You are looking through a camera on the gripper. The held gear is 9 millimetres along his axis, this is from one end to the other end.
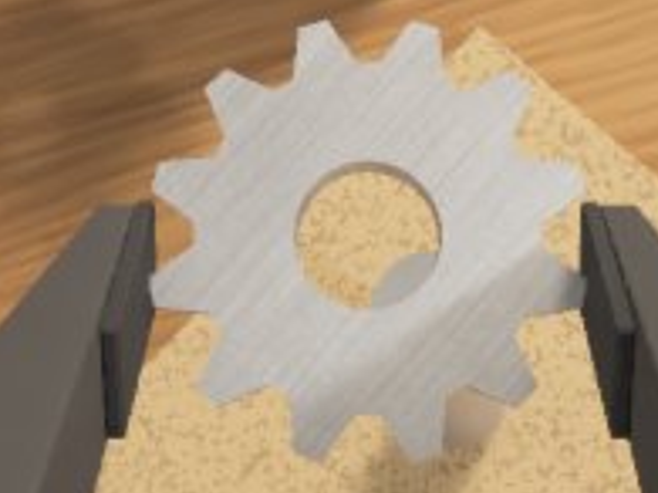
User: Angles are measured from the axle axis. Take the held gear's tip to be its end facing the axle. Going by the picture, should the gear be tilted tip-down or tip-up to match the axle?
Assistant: tip-down
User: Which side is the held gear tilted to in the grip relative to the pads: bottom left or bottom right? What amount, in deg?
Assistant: 0°
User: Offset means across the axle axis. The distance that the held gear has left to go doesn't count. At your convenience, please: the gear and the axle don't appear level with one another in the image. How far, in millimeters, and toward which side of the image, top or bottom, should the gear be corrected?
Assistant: Toward the bottom, 3.2 mm
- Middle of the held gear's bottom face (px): (368, 242)
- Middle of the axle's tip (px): (430, 309)
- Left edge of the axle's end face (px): (370, 311)
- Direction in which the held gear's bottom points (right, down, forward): [0.00, 0.24, 0.97]
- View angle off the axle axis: 12°
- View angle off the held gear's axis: 5°
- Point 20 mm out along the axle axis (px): (415, 267)
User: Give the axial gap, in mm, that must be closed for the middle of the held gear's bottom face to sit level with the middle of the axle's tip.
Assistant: Hard to tell when looking along the axis: about 12 to 31 mm. A look from the side would settle it.
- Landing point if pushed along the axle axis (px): (385, 282)
